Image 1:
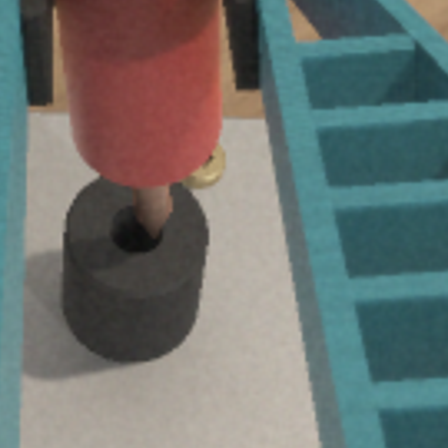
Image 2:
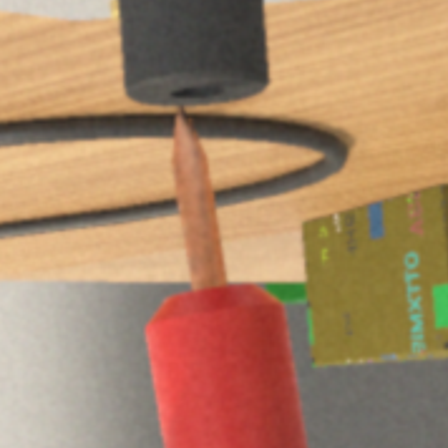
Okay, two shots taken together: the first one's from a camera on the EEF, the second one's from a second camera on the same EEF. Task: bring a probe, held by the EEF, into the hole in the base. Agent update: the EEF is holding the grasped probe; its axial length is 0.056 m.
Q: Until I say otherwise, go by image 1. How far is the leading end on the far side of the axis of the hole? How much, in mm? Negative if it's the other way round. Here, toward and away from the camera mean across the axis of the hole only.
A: -1
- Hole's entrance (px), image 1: [136, 229]
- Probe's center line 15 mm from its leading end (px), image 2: [210, 287]
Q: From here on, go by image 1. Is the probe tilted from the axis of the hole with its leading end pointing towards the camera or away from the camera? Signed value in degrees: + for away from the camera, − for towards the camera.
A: +1
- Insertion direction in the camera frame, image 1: [-0.04, 0.69, 0.72]
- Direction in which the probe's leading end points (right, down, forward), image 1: [0.05, 0.68, 0.73]
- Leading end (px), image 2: [180, 106]
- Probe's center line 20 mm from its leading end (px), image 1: [144, 101]
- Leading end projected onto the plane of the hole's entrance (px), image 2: [179, 91]
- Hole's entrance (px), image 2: [197, 92]
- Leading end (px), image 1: [154, 236]
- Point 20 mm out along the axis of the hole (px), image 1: [149, 92]
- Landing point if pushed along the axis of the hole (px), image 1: [153, 243]
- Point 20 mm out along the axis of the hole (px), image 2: [215, 334]
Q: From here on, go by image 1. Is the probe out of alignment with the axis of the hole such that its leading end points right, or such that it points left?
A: Right
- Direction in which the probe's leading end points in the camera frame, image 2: [-0.16, -0.99, 0.05]
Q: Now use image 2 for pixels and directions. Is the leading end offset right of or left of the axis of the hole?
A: Left
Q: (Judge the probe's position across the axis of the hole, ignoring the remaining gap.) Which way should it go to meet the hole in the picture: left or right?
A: Right
